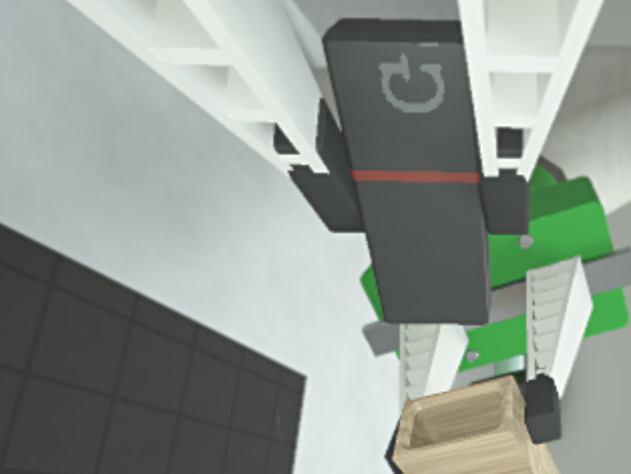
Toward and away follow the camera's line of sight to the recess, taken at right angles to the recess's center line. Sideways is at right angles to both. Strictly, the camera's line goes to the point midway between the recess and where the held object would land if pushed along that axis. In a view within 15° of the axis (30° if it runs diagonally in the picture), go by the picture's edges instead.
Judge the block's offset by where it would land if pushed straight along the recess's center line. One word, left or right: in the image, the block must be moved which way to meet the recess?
left
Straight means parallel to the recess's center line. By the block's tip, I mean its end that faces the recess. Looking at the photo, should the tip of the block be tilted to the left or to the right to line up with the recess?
To the right.
